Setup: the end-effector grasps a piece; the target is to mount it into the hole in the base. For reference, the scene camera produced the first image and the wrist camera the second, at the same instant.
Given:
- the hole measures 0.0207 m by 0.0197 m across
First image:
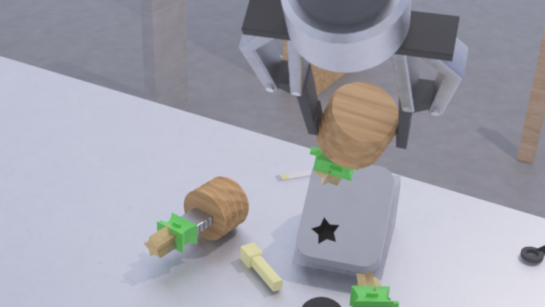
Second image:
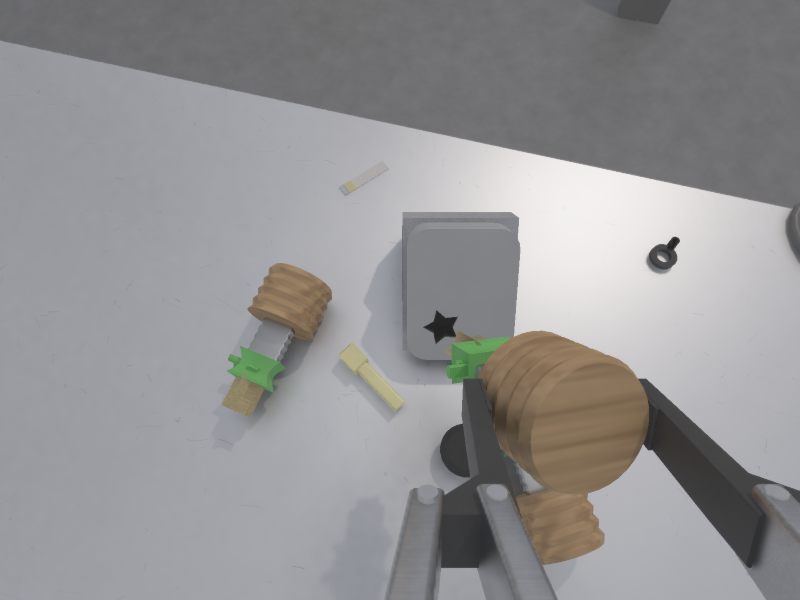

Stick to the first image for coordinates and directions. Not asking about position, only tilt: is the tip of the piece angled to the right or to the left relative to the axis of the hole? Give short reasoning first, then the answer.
Tip at [327, 175]
50 mm back along its center line: [347, 142]
If it were straight, that would be at [321, 146]
The difference has a component of 26.0 px to the right
At about 1.59 px/mm, that's 26.0 / 1.59 = 16.4 mm
Its tail end leans asin(16.4 / 50) = 19° that way, so its tip points to the left
Answer: left
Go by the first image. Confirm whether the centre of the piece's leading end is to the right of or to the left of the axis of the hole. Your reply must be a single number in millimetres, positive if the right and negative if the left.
10.3
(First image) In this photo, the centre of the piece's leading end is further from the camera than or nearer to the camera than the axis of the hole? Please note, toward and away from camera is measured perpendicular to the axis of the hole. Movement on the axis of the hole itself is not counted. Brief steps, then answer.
The first image: tip at [327, 175], hole at [325, 231]
The second image: tip at [462, 348], hole at [442, 327]
Let g be the gap along the axis, d the offset away from the first image's camera, and s the offset to the right in the first image
s ≈ 10.3 mm
In the first image it looks 36.3 mm out along the axis: 0.31 g + 0.95 d - 0.03 s = 36.3
In the second image it looks 11.3 mm out along the axis: 0.37 g - 0.91 d - 0.18 s = 11.3
Solving: g = 72.3 mm, d = 14.9 mm
Answer: further
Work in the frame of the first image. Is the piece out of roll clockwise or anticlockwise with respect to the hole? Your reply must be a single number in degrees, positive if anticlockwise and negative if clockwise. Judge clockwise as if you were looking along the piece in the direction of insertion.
1
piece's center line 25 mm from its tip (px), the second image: [488, 364]
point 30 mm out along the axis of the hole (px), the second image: [446, 347]
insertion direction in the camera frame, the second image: [0.00, -0.31, 0.95]
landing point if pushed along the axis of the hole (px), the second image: [448, 299]
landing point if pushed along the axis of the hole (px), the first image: [334, 210]
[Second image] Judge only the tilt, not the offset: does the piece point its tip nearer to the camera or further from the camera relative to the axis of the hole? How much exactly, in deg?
3° further
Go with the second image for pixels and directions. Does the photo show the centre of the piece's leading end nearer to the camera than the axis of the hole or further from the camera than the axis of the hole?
nearer
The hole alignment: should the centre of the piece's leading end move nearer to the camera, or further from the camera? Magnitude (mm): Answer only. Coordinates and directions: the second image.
16.3 mm further
